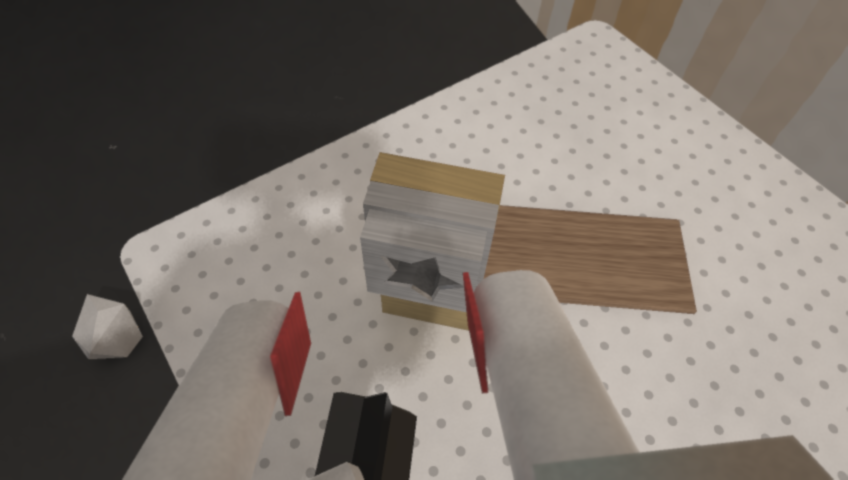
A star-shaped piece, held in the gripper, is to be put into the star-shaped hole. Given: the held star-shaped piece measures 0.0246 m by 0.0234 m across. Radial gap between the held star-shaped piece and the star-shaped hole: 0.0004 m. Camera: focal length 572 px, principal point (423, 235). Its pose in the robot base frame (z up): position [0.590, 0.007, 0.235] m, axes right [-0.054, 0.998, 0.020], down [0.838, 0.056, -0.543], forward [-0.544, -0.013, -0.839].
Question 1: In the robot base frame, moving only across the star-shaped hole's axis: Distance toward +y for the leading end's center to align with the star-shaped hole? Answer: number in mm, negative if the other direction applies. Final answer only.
4.0
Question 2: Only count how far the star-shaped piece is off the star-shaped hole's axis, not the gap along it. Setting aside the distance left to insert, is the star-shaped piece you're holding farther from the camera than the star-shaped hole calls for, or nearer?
Farther
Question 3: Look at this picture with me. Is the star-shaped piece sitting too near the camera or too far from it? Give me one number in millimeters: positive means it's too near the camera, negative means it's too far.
-1.7 mm
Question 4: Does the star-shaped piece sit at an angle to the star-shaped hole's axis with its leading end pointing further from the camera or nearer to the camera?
Further
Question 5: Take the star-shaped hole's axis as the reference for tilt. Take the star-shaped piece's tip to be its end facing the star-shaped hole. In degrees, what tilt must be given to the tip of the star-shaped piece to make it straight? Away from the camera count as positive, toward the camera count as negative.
-8.1°
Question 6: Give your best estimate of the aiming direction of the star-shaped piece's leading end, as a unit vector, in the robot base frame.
[-0.99, 0.06, -0.13]
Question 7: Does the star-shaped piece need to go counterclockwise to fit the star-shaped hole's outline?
Yes
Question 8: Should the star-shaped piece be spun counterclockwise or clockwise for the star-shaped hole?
Counterclockwise
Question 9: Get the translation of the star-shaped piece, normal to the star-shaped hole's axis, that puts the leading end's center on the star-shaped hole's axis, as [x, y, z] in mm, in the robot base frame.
[0.7, 4.0, 1.3]
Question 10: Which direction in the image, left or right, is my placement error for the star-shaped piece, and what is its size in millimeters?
Left, 3.9 mm
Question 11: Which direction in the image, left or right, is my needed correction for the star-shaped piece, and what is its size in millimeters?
Right, 3.9 mm
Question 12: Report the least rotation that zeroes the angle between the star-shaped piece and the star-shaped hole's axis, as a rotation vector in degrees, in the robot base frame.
[1, 7, -6]
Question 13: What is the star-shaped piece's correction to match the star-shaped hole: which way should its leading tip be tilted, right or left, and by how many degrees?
Right, 4.8 degrees
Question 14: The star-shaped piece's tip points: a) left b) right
a
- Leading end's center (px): (372, 405)
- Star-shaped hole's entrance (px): (419, 277)
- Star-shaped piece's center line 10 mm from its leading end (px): (365, 441)
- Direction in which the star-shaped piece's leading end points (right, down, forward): [0.11, -0.76, 0.65]
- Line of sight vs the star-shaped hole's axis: 61.9°
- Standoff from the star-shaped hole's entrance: 42.0 mm
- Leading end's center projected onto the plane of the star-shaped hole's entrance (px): (406, 277)
